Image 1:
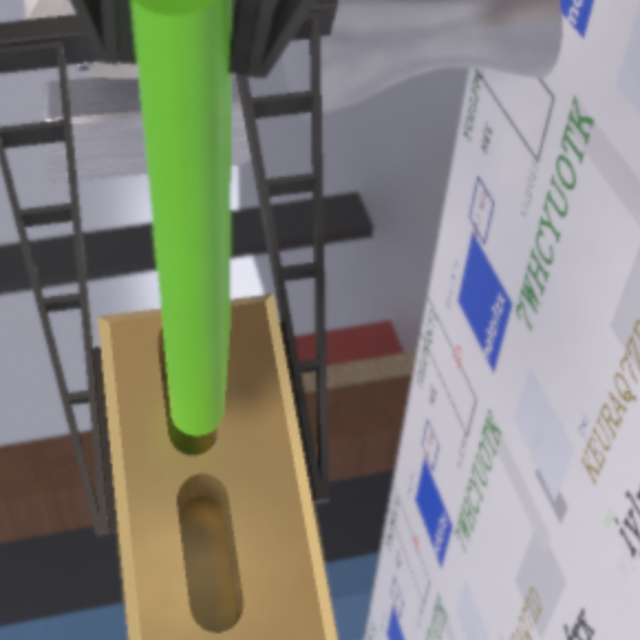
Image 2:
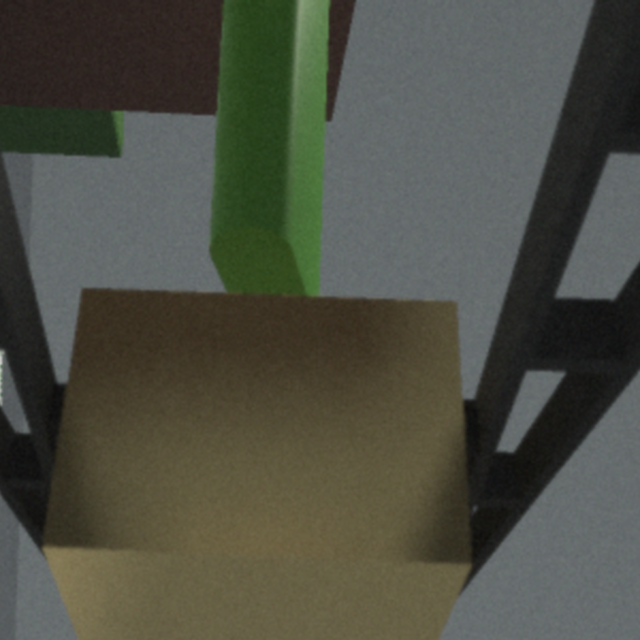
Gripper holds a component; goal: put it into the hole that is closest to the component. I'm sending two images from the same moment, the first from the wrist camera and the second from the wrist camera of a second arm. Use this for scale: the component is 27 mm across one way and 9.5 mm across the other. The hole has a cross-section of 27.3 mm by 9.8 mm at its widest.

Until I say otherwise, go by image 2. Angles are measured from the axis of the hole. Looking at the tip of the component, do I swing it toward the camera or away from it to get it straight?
Toward

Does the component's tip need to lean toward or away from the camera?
It needs to lean toward the camera.

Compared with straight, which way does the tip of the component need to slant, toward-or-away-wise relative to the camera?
Toward the camera

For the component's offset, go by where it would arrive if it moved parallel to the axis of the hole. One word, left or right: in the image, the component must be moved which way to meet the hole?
right

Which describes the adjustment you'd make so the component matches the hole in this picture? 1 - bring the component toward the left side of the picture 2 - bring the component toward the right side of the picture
2

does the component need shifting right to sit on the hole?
yes
